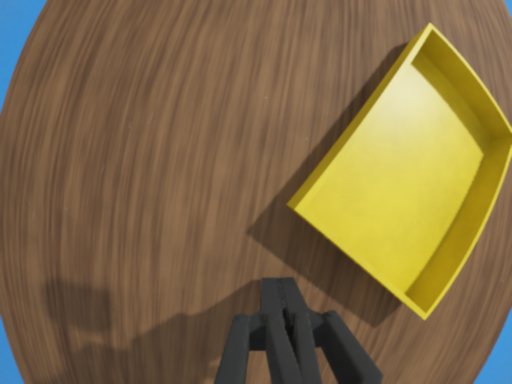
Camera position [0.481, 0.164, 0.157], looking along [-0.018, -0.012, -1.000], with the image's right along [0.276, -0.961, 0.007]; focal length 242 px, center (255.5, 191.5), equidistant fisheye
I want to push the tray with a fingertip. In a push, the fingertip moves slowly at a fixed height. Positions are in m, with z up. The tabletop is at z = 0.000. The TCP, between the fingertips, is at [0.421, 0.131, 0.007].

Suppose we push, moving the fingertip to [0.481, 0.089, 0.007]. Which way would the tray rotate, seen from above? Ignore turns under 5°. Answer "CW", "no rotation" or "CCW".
no rotation

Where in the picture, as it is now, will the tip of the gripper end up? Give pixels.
[363, 218]

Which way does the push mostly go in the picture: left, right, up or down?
right

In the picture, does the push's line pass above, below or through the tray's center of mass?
Through it
